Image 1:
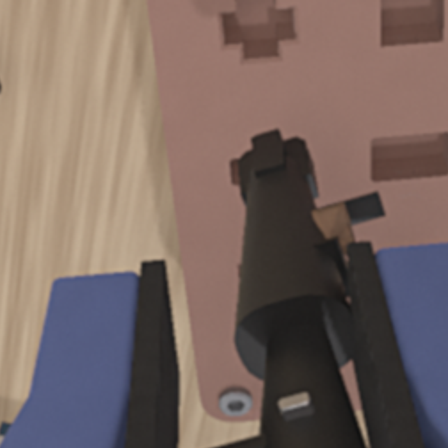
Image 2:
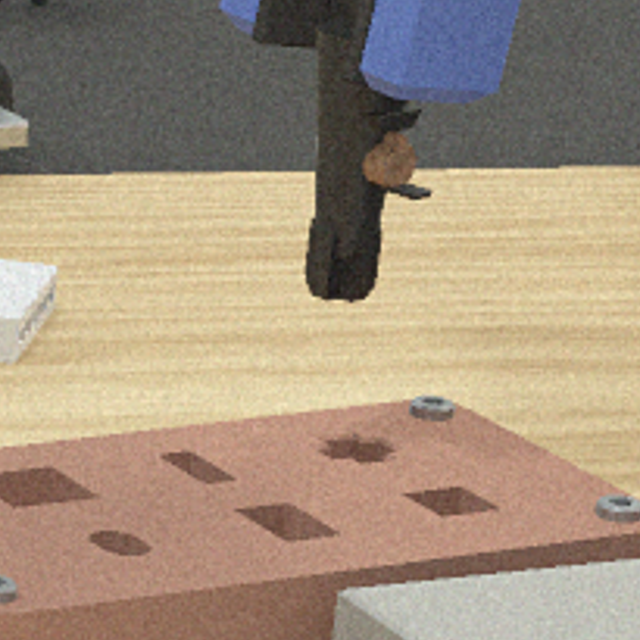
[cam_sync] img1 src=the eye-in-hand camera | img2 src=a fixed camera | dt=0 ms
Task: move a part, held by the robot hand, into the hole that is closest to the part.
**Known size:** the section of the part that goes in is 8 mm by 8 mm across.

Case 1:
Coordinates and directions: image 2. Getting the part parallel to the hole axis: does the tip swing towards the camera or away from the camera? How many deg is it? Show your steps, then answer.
If it were straight, the part would be seen about 73° from end-on
It's seen about 73° from end-on
Its back end leans 73 - 73 = 0°
=> 0°
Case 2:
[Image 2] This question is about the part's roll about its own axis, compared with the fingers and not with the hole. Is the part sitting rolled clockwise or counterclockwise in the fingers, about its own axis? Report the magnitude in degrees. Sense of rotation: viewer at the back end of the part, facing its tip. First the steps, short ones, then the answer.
Across its tip, its midline runs from [318, 287] to [357, 301]
Square in the fingers, that would run from [323, 286] to [352, 301]
So it's rolled about 14° counterclockwise
=> 14° counterclockwise
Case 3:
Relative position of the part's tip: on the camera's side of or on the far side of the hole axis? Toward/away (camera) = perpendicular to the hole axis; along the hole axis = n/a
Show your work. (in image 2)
Image 2: tip at [338, 294], hole at [357, 448]
Image 1: tip at [274, 152], hole at [259, 28]
Let g be the gap along the axis, d the offset away from image 2's camera, and s the offset to the right in image 2
s ≈ -4.3 mm
In image 2 it looks 17.3 mm out along the axis: 0.95 g + 0.32 d = 17.3
In image 1 it looks 0.1 mm across the axis (right is positive): -0.79 d + 0.61 s = 0.1
Solving: g = 19.4 mm, d = -3.4 mm
=> camera's side
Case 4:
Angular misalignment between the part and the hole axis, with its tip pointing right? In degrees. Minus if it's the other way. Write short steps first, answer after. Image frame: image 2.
Tip at [338, 294]
20 mm back along its center line: [359, 124]
If it were straight, that would be at [359, 124]
The difference has a component of 0.0 px left
At about 9.03 px/mm, that's 0.0 / 9.03 = 0.0 mm
Its back end leans asin(0.0 / 20) = 0° that way
=> 0
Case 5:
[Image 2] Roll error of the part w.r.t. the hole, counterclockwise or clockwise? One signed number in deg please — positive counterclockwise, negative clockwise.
+14
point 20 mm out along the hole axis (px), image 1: [269, 114]
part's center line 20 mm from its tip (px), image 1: [288, 265]
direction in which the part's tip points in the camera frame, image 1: [-0.09, -0.56, 0.82]
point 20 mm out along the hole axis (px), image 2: [378, 284]
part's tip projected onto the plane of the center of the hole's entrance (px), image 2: [318, 453]
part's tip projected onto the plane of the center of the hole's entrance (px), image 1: [264, 66]
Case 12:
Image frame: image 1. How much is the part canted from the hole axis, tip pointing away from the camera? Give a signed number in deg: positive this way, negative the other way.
0
